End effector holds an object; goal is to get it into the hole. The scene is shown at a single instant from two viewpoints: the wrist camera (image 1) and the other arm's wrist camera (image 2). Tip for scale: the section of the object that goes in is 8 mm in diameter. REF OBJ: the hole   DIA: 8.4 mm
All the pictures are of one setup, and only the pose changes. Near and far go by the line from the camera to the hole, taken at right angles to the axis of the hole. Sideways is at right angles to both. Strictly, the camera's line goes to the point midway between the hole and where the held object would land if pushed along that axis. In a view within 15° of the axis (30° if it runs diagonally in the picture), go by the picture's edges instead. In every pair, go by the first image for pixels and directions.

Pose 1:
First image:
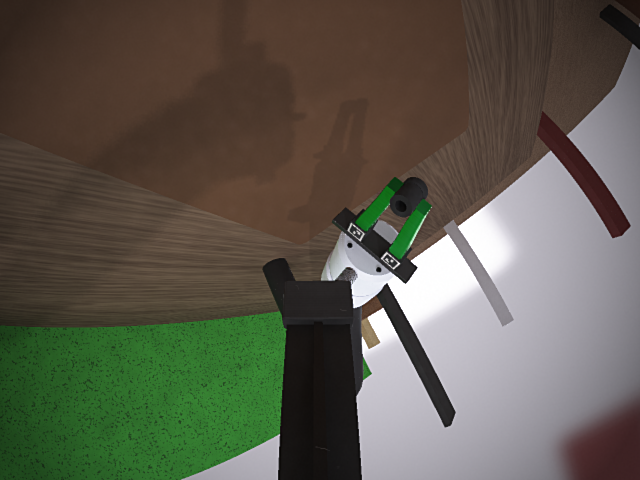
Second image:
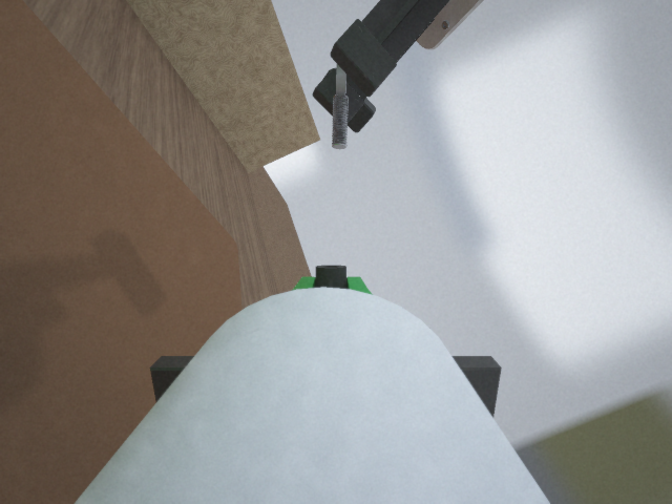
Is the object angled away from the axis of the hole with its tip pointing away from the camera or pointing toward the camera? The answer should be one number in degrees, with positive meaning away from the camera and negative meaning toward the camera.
+1

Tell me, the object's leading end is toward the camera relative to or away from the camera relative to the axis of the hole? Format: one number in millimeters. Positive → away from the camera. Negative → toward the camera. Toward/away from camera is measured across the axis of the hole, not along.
+1

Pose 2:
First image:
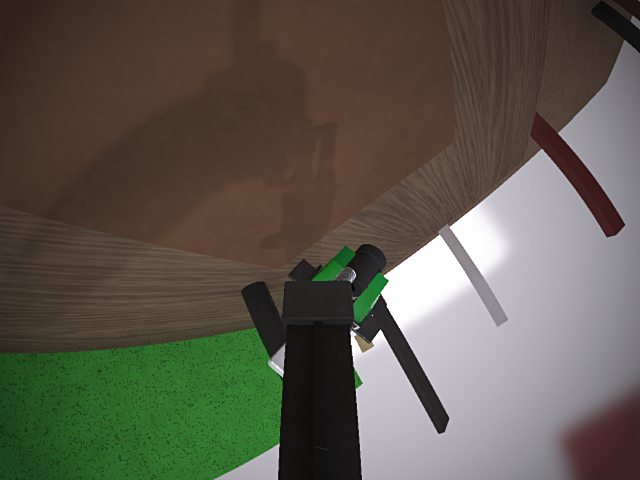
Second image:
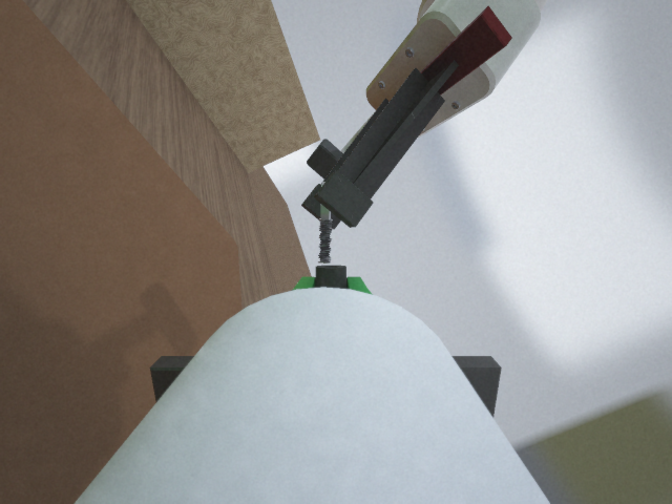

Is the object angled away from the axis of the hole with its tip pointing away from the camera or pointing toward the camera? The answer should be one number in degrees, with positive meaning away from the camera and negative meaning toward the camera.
+2

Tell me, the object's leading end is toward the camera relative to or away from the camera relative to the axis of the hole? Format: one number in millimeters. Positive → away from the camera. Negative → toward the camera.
-12

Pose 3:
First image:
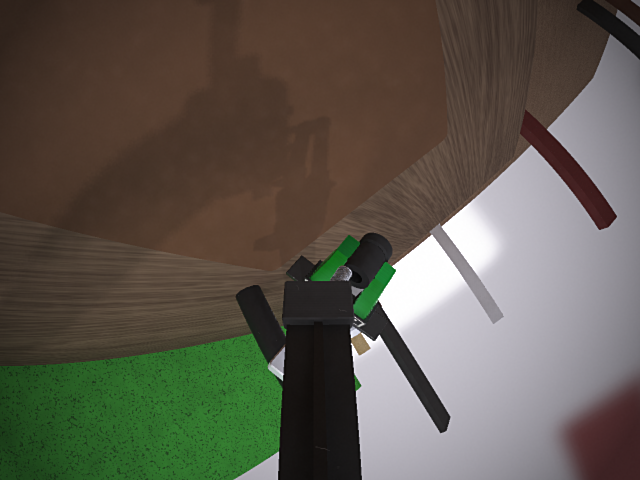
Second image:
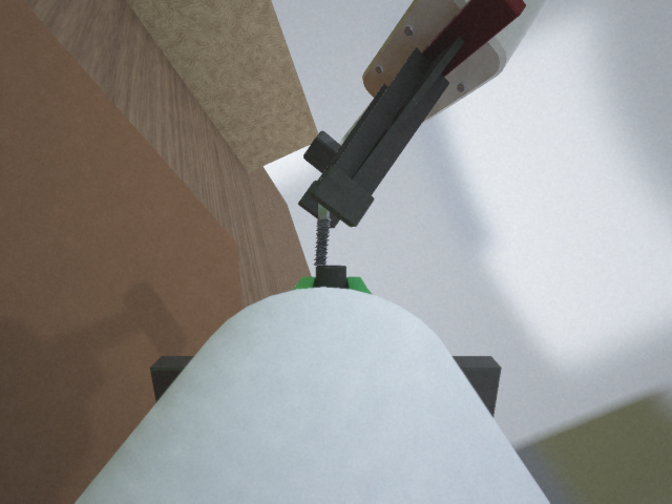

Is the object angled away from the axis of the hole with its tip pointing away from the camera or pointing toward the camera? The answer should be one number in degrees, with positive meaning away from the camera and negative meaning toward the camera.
+3

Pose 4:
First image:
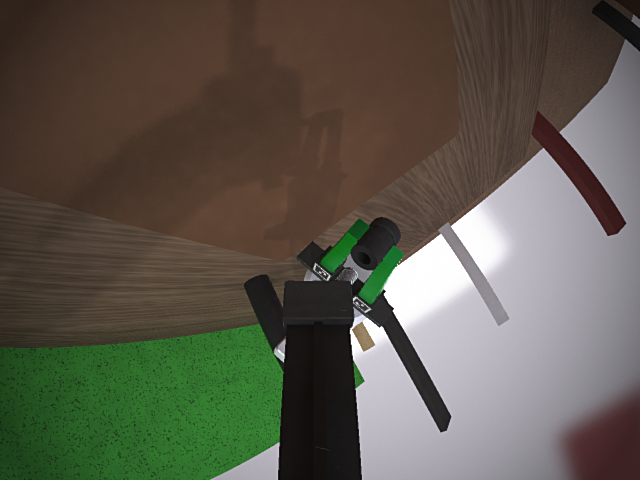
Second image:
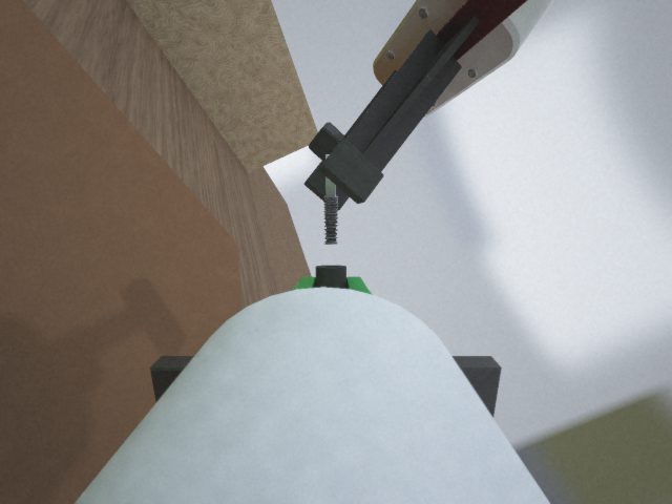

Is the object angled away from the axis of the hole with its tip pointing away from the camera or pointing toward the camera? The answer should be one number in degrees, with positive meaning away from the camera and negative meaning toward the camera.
0

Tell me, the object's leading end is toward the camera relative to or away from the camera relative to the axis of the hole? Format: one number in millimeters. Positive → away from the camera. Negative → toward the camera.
0

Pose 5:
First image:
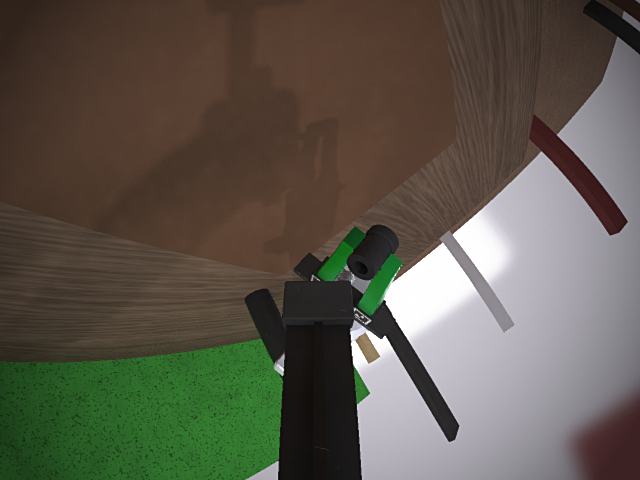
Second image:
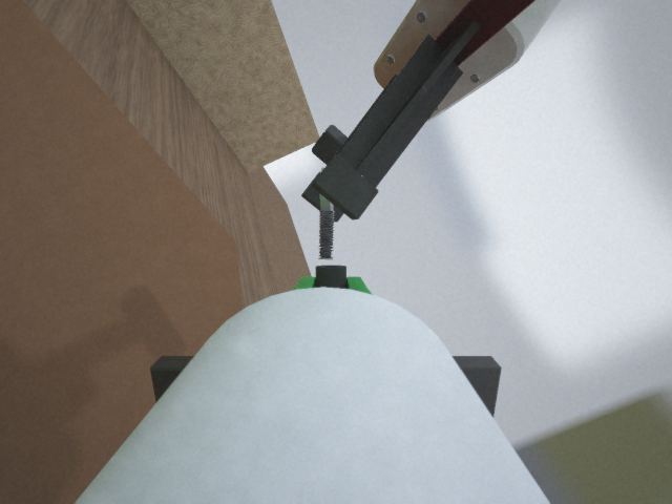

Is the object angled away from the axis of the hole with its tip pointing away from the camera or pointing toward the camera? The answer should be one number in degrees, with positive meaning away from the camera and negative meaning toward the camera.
+6

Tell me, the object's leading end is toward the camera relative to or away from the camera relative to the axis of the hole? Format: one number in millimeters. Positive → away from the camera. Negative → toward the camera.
+6
